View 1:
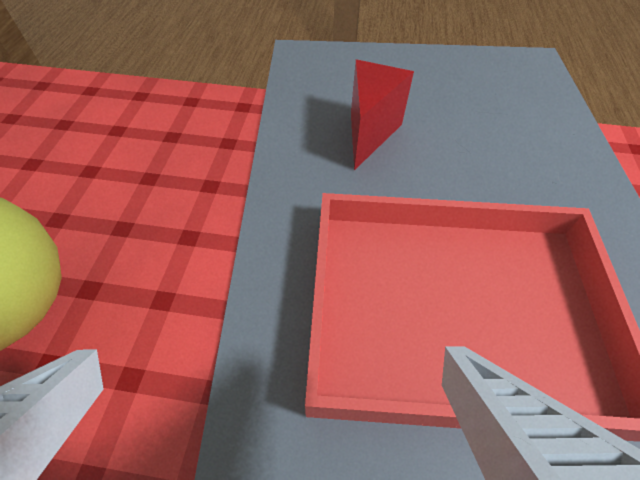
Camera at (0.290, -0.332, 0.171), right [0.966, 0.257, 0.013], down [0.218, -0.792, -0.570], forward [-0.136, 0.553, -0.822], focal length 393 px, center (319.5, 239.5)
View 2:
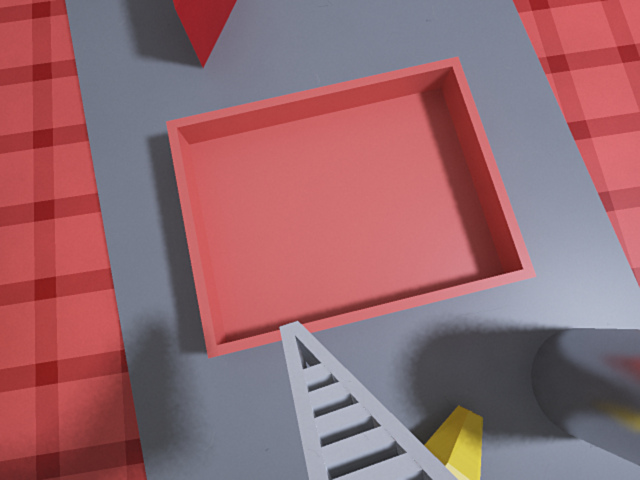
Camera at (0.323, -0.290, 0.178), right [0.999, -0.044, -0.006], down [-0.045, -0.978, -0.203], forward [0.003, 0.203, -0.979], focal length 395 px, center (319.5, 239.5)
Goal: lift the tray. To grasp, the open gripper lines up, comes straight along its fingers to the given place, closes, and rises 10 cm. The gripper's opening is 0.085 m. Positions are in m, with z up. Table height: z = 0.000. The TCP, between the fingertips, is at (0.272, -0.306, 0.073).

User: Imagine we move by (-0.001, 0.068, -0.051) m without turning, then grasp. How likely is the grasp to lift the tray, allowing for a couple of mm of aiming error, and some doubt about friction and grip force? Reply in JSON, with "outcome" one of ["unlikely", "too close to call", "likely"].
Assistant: {"outcome": "too close to call"}

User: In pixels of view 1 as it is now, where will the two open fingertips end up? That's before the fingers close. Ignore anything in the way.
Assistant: (234, 255) and (422, 254)

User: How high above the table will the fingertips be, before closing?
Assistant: 0.021 m

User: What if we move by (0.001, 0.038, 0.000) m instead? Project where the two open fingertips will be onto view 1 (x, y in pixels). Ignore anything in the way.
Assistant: (174, 247) and (456, 245)

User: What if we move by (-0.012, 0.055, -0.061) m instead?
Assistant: (206, 284) and (392, 282)
